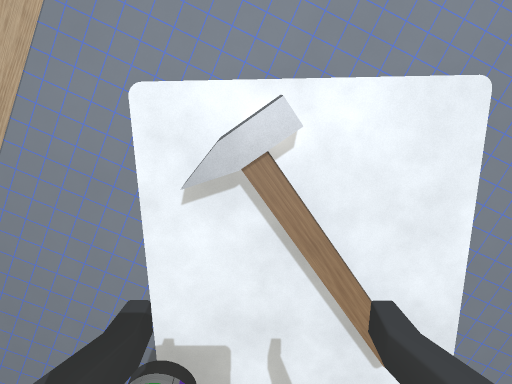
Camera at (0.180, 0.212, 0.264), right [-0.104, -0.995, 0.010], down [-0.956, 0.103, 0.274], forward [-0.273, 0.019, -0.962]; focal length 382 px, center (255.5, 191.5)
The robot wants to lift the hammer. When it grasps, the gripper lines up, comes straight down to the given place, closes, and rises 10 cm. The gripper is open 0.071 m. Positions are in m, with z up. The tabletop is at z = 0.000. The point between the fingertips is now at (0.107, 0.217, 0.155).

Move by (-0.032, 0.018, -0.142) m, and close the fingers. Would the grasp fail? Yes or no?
Yes

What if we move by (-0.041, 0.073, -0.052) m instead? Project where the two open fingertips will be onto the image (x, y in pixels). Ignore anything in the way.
(46, 342) and (192, 342)

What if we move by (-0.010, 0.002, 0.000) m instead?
(152, 344) and (365, 344)

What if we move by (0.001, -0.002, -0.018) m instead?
(169, 286) and (360, 287)

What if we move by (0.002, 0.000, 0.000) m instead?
(150, 312) and (369, 312)
